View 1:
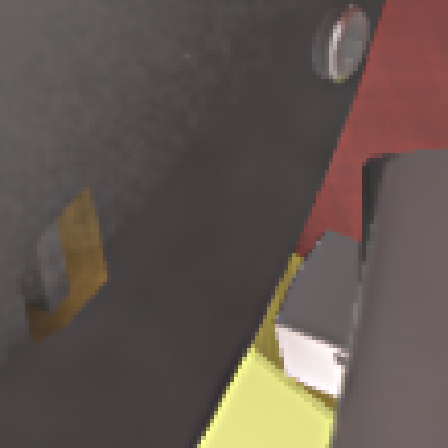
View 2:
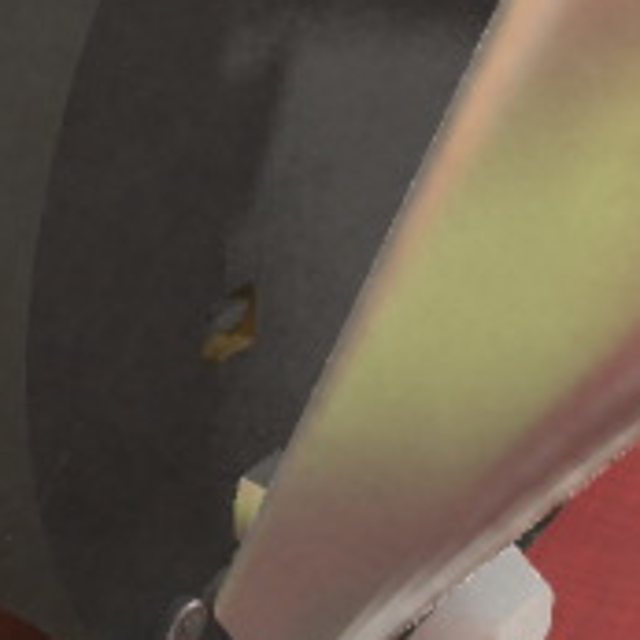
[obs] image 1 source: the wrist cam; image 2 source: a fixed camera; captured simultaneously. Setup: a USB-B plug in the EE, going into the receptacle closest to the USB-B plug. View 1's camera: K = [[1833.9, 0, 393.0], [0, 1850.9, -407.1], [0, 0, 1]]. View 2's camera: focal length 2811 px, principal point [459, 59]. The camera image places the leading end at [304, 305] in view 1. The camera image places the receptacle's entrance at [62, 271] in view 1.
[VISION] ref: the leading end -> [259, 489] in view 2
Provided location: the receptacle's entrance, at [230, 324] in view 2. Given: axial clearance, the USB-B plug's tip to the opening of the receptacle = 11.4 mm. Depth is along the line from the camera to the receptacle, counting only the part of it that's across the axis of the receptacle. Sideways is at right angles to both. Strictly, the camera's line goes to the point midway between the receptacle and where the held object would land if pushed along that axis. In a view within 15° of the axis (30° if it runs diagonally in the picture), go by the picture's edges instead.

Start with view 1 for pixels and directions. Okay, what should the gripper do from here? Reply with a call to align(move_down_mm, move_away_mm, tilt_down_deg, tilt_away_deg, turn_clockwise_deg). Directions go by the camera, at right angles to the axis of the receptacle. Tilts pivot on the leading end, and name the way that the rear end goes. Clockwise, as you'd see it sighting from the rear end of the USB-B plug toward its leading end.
align(3.6, -13.0, -1, -1, 7)
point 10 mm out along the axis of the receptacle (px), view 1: [186, 321]
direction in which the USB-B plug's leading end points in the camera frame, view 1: [-0.87, -0.17, 0.46]
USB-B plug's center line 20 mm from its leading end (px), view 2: [417, 574]
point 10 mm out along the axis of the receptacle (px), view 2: [307, 360]
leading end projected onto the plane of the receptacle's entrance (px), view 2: [172, 444]
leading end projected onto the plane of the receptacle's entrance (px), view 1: [171, 253]
